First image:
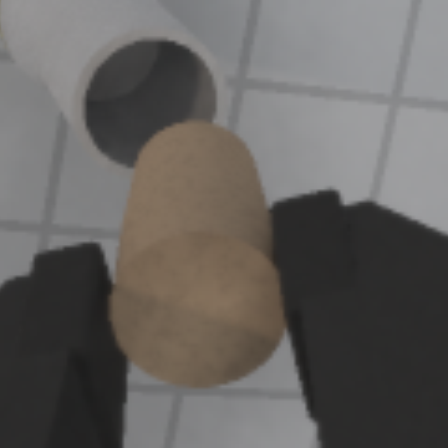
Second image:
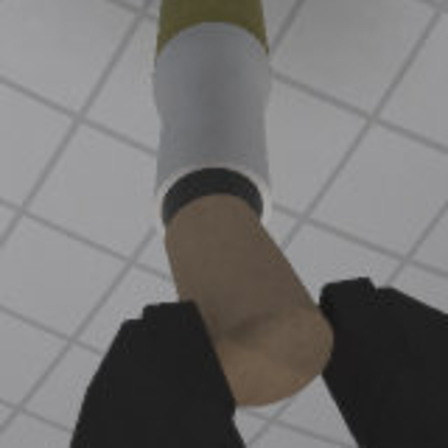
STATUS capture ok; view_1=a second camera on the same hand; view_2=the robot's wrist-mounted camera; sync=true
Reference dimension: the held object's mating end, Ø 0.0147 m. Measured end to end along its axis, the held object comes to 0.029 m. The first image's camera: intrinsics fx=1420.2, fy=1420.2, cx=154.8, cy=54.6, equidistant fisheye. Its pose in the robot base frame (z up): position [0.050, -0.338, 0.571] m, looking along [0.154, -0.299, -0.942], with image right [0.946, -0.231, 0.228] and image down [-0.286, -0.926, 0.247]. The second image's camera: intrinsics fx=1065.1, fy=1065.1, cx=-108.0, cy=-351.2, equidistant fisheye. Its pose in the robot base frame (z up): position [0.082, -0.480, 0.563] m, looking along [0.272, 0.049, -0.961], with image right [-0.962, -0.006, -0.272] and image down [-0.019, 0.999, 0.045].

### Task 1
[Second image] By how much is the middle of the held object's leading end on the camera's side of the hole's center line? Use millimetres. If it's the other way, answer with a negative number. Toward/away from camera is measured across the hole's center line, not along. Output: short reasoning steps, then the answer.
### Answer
The second image: tip at (210, 233), hole at (212, 210)
The first image: tip at (195, 178), hole at (150, 105)
Let g be the gap along the axis, d the offset away from the second image's camera, and s the offset to the right in the second image
s ≈ -0.2 mm
In the second image it looks 3.3 mm out along the axis: 0.54 g + 0.84 d = 3.3
In the first image it looks 8.9 mm out along the axis: 0.36 g - 0.89 d - 0.27 s = 8.9
Solving: g = 13.2 mm, d = -4.6 mm
=> 4.6
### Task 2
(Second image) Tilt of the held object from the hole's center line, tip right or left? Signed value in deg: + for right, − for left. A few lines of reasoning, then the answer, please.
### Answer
Tip at (210, 233)
20 mm back along its center line: (249, 317)
If it were straight, that would be at (208, 320)
The difference has a component of 41.7 px right
At about 8.27 px/mm, that's 41.7 / 8.27 = 5.0 mm
Its rear end leans asin(5.0 / 20) = 14° that way, so its tip points left
=> -14
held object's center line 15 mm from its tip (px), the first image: (197, 242)
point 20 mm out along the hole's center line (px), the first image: (196, 161)
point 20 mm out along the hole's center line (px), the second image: (210, 287)
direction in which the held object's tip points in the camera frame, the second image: [0.02, -0.03, 1.00]
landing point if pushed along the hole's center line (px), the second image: (211, 185)
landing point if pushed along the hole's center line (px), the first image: (165, 140)
